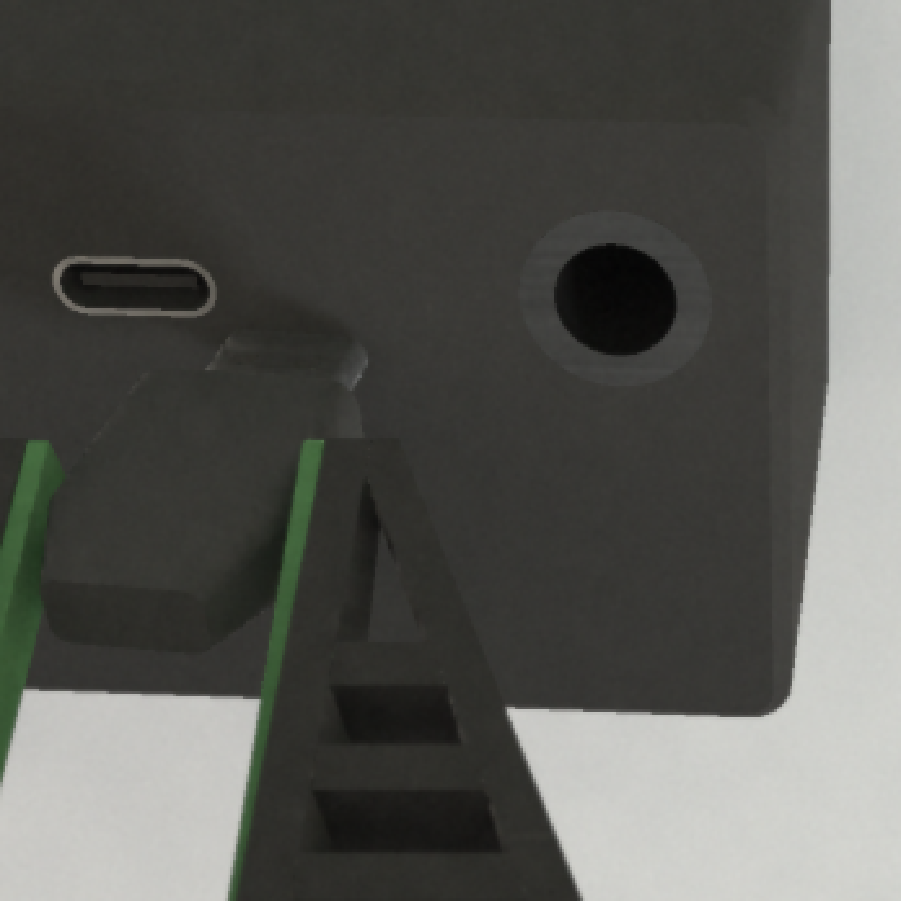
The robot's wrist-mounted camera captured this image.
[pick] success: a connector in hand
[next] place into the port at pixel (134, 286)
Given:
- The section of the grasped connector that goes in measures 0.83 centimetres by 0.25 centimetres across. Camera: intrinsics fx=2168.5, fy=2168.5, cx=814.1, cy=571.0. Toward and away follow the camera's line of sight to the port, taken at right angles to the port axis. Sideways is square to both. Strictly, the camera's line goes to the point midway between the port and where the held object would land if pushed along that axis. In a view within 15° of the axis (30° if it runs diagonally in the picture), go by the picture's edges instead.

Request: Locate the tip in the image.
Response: (298, 349)
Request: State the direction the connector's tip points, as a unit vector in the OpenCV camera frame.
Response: [0.14, -0.59, 0.79]
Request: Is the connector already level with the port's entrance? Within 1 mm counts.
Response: Yes
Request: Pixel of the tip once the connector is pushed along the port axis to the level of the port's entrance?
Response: (301, 345)
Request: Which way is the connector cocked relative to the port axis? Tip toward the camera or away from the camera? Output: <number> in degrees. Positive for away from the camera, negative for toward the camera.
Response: -6
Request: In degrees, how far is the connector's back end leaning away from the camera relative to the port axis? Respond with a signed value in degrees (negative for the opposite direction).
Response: +6
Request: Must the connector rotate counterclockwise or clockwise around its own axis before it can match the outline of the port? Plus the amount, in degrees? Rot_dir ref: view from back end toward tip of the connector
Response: 0 degrees
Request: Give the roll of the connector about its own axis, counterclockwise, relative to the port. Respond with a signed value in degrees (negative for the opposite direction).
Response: 0
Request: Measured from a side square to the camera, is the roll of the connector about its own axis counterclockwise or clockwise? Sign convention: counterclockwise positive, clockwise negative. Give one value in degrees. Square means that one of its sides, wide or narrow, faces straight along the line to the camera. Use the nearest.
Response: +35
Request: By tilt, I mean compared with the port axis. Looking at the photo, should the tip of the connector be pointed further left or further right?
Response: It should be pointed further left.
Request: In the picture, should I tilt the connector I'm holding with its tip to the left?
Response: Yes
